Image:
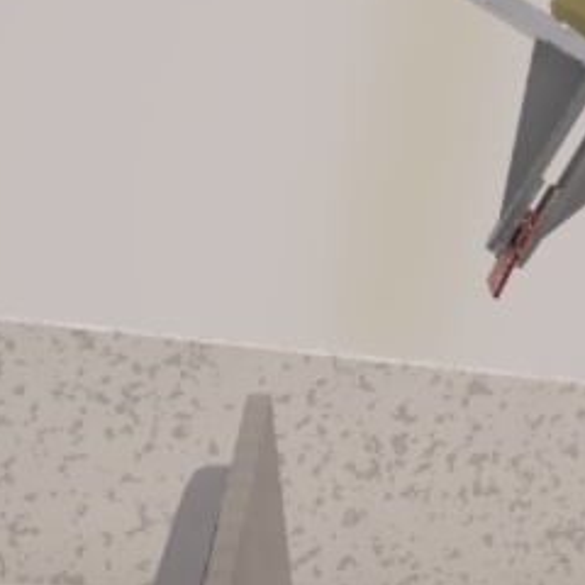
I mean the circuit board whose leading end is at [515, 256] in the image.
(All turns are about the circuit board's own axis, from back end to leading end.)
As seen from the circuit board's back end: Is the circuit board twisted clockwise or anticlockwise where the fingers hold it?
clockwise

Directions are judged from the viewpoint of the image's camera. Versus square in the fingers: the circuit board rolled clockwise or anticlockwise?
anticlockwise
